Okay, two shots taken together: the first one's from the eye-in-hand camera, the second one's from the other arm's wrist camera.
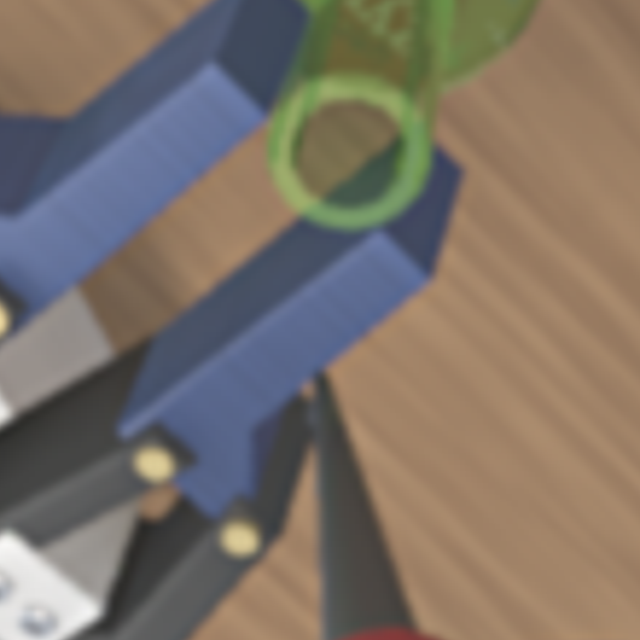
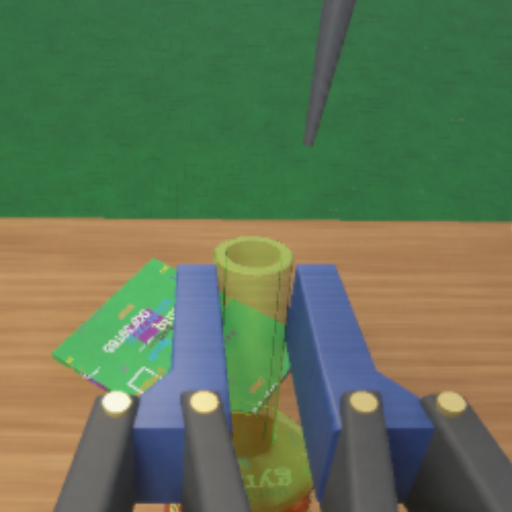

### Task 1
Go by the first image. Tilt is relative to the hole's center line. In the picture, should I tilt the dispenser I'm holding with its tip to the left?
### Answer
No

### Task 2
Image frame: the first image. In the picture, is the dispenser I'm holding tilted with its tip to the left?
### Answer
Yes

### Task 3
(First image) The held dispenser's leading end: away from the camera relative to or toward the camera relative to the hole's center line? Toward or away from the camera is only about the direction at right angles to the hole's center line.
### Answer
away

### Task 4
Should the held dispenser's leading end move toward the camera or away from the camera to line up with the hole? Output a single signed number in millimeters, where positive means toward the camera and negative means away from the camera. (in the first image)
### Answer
10.8

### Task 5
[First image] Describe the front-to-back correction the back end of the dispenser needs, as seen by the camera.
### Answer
Leaning away from the camera

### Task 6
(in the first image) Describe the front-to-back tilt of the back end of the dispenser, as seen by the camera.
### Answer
Leaning toward the camera
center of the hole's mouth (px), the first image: (348, 154)
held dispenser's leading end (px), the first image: (320, 378)
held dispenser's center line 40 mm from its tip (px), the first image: (366, 616)
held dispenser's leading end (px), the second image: (308, 145)
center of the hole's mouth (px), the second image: (253, 253)
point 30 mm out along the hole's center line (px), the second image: (263, 118)
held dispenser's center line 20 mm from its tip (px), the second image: (332, 33)
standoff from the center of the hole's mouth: 27.3 mm
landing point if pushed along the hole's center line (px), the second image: (294, 270)
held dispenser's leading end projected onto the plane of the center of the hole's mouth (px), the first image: (345, 249)

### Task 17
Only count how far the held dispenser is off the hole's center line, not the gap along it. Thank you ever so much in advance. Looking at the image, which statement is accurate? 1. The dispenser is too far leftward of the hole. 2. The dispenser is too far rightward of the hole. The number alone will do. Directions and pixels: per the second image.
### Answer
2

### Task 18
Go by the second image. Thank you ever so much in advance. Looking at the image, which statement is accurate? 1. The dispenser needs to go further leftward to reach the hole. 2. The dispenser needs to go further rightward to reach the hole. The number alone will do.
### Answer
1

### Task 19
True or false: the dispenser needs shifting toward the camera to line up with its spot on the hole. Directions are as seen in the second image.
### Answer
False

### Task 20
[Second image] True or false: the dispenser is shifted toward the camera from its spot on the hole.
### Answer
True
